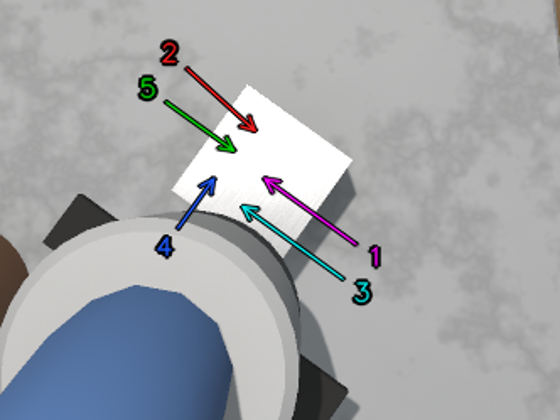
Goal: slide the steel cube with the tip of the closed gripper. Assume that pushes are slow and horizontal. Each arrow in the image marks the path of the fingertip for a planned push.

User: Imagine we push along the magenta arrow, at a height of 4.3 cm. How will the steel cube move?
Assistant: It slides along with almost no turn.

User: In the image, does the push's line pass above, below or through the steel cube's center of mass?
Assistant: Through it

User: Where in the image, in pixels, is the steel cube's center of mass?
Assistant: [265, 176]

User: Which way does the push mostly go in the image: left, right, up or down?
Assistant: left
